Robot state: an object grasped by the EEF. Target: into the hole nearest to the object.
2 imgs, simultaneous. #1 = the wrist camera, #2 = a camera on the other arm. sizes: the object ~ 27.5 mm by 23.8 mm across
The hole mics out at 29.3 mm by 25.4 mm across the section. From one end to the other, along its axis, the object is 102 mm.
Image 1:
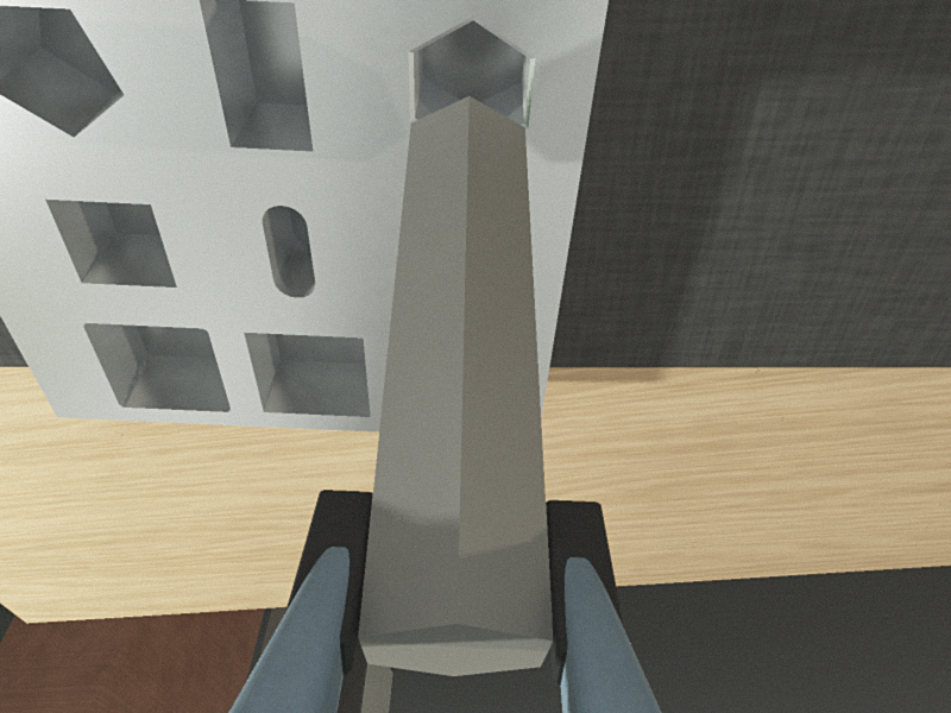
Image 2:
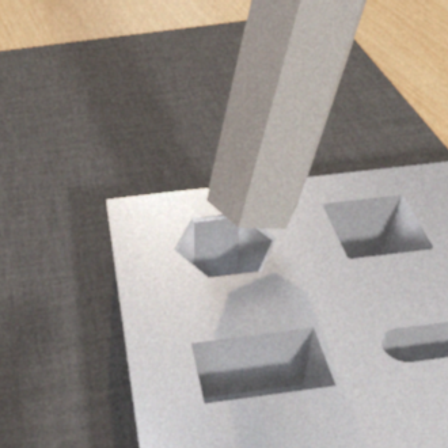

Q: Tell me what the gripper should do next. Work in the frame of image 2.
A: Tilt the object's tail end 9.8° left and 3.9° closer to the camera, pivoting on its leading end. Move the object 0.0073 m left and 0.0018 m closer to the camera. Then guide it straight in.
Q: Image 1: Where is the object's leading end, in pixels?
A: (467, 152)
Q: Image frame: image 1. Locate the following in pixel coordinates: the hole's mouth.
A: (470, 91)
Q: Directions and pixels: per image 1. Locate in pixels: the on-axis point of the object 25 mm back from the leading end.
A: (465, 234)
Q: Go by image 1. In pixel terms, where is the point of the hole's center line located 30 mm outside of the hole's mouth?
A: (466, 155)
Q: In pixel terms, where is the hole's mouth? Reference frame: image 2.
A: (225, 243)
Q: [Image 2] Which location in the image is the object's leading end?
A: (252, 202)
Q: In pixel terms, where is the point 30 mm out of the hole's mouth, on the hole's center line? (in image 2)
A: (228, 158)
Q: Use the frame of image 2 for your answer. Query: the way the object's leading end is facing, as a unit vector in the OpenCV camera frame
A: [-0.15, 0.70, 0.70]
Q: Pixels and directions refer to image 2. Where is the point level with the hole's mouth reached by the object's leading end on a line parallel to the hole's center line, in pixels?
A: (249, 240)
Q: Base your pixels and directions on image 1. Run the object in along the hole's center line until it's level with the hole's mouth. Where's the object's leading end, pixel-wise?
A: (469, 123)
